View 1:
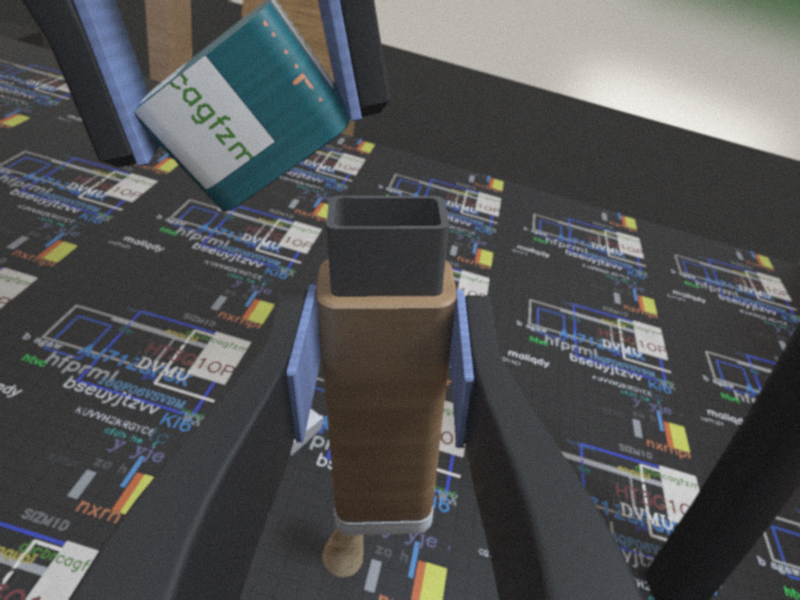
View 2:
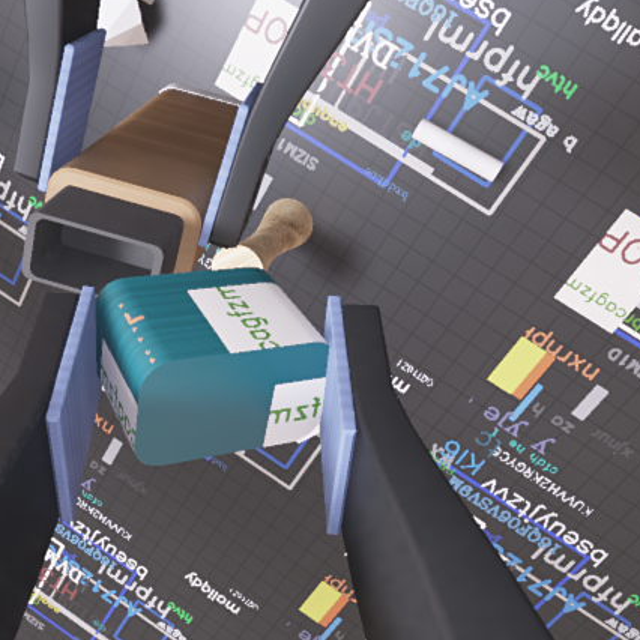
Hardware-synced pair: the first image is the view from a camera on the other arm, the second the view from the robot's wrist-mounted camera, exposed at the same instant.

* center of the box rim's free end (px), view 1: (387, 211)
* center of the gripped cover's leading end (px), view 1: (286, 156)
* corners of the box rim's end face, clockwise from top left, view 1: (329, 195), (443, 196), (450, 228), (325, 228)
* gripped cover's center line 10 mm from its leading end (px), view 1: (246, 107)
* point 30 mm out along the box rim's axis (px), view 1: (389, 38)
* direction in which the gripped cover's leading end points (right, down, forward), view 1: [0.54, 0.66, 0.52]
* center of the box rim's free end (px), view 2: (90, 262)
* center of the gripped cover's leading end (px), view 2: (182, 320)
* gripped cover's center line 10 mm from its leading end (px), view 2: (208, 359)
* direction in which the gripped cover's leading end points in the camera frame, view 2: [-0.38, -0.53, 0.76]
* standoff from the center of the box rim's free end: 10.8 mm
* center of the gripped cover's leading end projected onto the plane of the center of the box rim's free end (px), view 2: (197, 291)
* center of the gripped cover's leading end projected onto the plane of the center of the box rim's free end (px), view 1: (292, 212)
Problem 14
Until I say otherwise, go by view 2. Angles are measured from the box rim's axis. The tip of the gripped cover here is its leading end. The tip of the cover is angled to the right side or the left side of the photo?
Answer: It is angled to the left side.
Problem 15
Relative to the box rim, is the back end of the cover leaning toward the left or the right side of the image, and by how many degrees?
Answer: Toward the right side, 32 degrees
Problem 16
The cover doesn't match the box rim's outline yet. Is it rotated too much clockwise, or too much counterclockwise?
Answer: It's rotated too much counterclockwise.
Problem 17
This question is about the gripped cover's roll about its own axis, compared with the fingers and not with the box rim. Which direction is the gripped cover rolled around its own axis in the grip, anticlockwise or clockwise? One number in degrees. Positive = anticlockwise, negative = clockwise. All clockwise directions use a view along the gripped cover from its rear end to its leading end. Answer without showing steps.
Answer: -6
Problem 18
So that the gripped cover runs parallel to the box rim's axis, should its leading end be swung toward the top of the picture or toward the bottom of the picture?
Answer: down
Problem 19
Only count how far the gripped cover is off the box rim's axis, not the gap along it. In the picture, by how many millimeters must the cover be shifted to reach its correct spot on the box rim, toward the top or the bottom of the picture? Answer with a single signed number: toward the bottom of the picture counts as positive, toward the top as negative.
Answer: -3.6 mm
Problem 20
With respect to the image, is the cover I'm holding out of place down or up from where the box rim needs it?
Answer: down
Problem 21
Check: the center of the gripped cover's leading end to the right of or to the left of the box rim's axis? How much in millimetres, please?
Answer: 16.9 mm right
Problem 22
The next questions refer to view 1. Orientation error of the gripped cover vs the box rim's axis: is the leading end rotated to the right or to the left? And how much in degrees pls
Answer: 34° right
